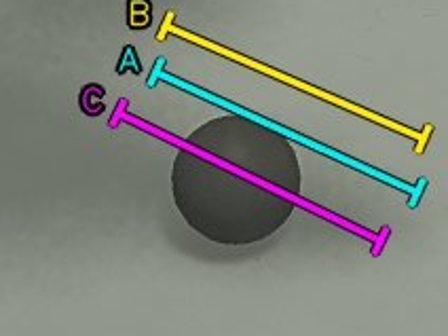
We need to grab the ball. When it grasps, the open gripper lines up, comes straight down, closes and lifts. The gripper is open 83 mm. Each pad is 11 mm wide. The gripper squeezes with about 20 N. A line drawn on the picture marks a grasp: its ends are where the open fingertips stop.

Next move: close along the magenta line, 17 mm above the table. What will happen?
It's held firmly, and lifts cleanly.
